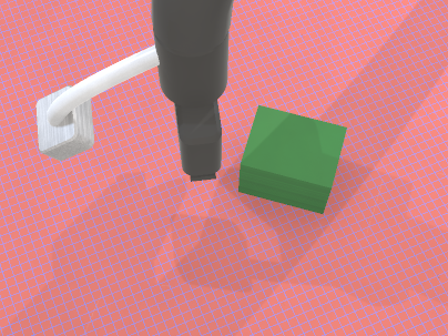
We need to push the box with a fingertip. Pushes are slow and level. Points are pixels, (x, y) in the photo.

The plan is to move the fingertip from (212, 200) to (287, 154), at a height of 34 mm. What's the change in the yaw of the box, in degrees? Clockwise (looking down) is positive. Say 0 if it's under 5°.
22
